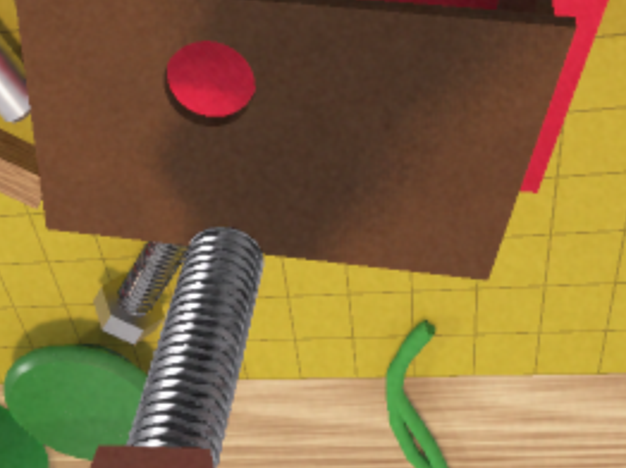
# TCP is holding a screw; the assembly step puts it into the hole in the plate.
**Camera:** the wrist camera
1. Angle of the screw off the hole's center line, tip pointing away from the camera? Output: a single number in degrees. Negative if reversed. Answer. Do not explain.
0
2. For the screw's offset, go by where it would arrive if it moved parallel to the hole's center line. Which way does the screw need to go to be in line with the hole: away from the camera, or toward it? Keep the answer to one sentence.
It needs to go toward the camera.
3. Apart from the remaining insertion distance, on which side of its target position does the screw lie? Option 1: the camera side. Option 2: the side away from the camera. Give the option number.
2
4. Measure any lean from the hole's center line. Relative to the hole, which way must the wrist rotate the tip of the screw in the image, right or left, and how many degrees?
Left, 2 degrees
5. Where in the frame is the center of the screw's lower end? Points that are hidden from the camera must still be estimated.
[225, 255]
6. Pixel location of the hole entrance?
[209, 85]
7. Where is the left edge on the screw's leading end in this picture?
[190, 246]
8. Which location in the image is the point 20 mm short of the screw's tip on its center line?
[207, 325]
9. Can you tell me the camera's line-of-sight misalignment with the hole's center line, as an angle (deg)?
32
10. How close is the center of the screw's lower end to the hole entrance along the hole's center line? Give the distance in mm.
19 mm
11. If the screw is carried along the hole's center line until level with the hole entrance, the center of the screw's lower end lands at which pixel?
[238, 197]
